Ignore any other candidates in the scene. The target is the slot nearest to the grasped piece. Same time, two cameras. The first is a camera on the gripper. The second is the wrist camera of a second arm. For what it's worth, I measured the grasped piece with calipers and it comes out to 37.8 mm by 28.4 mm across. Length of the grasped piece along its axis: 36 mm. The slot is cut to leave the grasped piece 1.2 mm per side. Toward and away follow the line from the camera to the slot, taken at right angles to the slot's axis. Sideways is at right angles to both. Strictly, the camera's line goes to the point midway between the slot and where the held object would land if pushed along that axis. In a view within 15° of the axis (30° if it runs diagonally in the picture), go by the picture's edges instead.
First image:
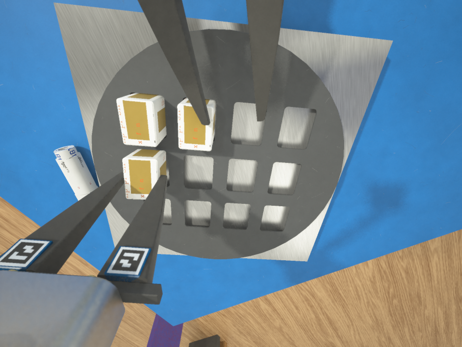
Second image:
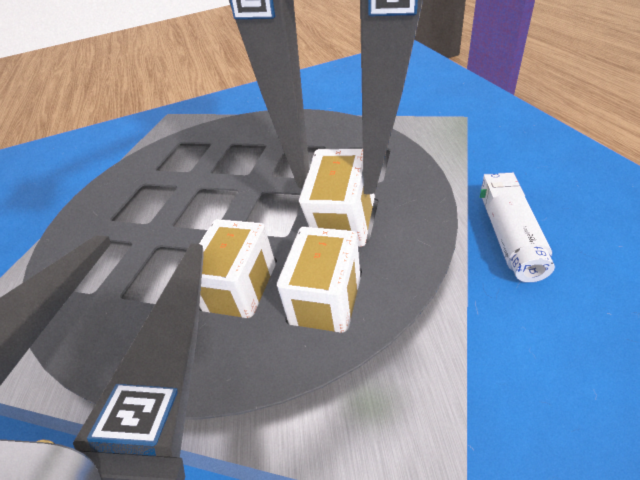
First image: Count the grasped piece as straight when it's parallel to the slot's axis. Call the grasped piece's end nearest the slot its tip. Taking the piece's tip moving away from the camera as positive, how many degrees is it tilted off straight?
10°
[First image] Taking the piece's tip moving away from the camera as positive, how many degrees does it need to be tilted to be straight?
-10°
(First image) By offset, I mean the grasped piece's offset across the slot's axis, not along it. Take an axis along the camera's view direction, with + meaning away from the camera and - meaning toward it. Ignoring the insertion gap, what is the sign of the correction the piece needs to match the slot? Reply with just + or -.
+
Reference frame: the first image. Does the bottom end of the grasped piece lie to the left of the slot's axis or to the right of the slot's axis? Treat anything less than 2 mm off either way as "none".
left
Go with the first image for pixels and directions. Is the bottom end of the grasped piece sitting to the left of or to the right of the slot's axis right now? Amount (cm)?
left, 0.29 cm
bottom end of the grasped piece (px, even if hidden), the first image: [152, 167]
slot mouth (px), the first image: [154, 170]
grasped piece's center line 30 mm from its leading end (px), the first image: [143, 177]
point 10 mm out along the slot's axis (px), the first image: [150, 174]
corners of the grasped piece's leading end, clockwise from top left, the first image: [137, 149], [165, 151], [165, 184], [140, 183]
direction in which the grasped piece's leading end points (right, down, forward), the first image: [-0.09, -0.32, 0.94]
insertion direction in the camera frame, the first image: [-0.01, -0.47, 0.88]
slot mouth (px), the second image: [347, 218]
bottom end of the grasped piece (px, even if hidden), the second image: [345, 219]
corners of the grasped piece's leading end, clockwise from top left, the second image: [330, 195], [373, 196], [363, 246], [316, 243]
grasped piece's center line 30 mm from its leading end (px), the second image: [335, 182]
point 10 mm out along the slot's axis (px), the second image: [346, 205]
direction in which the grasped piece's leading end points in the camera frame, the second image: [0.22, 0.59, 0.78]
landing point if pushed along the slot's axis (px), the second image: [346, 224]
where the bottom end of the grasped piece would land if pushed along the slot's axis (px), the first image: [153, 165]
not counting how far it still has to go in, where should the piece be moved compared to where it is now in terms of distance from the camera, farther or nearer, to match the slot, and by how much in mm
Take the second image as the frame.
farther, 4.9 mm
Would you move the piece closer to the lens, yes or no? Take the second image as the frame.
No
